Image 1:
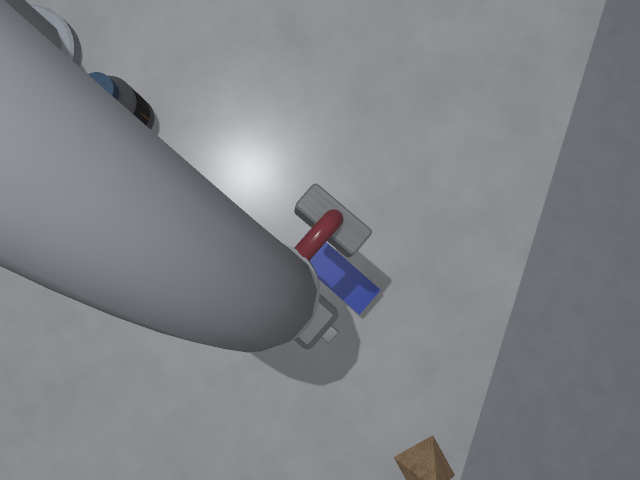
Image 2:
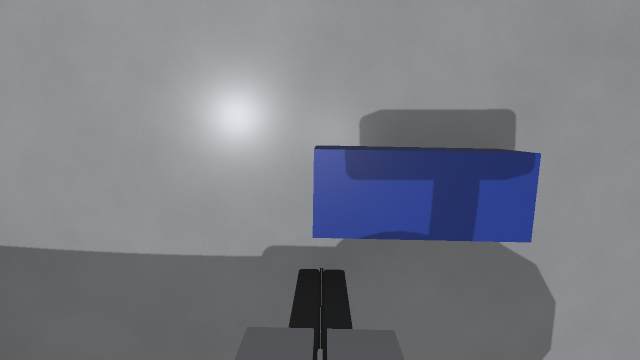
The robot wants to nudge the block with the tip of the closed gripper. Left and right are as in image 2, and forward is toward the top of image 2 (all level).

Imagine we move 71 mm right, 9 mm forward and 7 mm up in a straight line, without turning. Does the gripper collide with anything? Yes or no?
No
